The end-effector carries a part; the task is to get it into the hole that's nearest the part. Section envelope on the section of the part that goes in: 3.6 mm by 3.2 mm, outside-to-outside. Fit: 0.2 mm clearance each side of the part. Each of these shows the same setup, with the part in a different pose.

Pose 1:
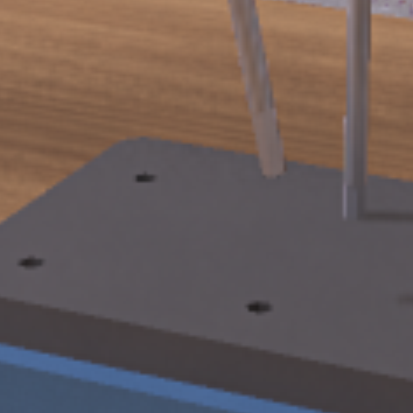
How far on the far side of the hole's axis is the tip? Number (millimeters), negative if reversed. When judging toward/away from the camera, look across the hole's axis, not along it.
5
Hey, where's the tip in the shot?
[275, 173]
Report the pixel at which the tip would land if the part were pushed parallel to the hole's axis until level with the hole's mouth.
[275, 292]
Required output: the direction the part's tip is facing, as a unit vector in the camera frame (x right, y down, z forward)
[0.15, 0.87, 0.47]

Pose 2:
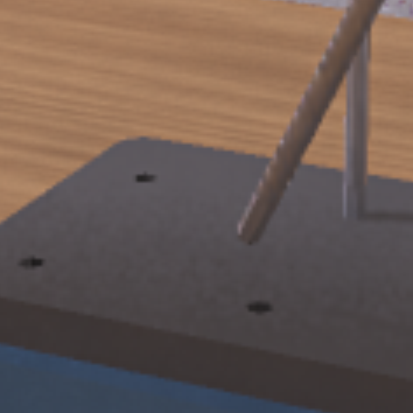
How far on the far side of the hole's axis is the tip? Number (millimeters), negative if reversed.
1
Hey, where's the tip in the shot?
[247, 235]
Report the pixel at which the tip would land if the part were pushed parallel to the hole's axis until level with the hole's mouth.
[248, 302]
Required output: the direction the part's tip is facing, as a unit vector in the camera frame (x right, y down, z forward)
[-0.34, 0.49, 0.80]

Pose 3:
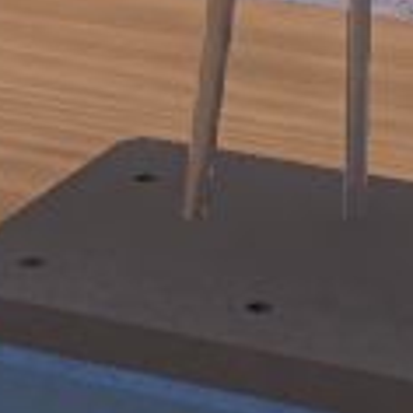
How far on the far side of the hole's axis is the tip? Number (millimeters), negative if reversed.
3
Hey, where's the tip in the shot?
[194, 215]
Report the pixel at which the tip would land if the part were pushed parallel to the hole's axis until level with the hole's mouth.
[196, 298]
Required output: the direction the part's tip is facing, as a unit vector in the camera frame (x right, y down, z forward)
[-0.17, 0.67, 0.72]

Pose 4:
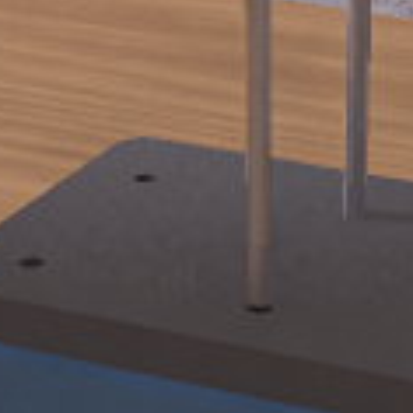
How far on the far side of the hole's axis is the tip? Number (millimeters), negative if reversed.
0
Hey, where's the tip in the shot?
[259, 303]
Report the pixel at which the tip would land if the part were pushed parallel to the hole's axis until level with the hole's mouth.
[259, 307]
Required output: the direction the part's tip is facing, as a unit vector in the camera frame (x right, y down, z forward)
[-0.02, 0.88, 0.48]

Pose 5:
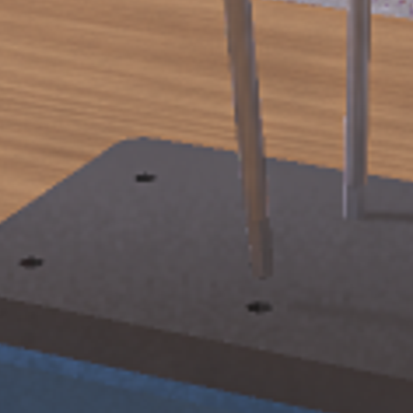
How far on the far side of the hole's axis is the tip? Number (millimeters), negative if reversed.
1
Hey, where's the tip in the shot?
[263, 274]
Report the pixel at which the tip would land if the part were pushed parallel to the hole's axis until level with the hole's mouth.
[263, 303]
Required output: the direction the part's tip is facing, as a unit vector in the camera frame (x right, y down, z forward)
[0.04, 0.80, 0.60]

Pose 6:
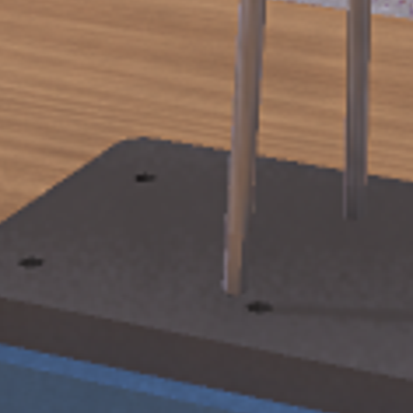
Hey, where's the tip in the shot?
[234, 291]
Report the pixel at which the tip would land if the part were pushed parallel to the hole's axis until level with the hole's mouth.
[235, 307]
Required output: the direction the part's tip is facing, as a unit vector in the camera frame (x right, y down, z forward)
[-0.09, 0.86, 0.50]
